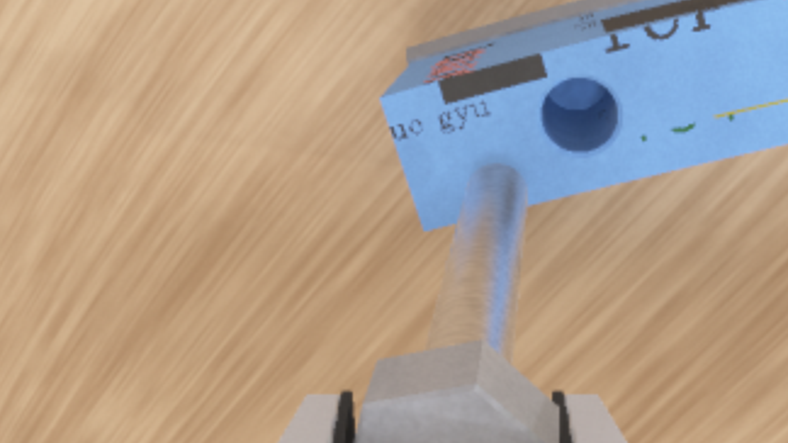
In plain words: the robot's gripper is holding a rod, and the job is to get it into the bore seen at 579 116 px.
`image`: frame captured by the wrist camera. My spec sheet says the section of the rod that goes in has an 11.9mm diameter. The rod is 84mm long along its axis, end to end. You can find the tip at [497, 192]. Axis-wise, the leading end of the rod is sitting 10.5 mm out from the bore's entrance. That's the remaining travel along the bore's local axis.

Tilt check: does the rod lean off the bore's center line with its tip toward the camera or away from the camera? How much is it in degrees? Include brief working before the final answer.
If it were straight, the rod would be seen about 19° from end-on
It's seen about 22° from end-on
Its tail end leans 22 - 19 = 3° away from the camera, so its tip points toward the camera
Answer: Toward, 3°
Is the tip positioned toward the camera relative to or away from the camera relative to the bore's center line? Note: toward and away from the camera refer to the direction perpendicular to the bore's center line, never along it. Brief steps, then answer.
Tip at [497, 192], bore at [579, 116]
Gap along the axis ≈ 10.5 mm
Pushed straight in, it lands at [500, 176]
Its miss has a component of 65.9 px away from the camera
Scale that way ≈ 4.8 px/mm
Offset = 65.9 / 4.8 = 13.7 mm
Answer: Away
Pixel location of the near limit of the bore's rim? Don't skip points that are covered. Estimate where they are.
[582, 78]
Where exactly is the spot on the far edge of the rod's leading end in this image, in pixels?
[495, 220]
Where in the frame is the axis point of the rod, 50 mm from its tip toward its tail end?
[474, 323]
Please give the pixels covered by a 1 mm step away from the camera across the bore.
4.9
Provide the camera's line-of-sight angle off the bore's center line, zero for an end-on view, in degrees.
13°
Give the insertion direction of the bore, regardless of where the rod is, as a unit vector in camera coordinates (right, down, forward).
[0.11, -0.43, 0.90]
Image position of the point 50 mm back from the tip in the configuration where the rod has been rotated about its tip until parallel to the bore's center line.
[473, 303]
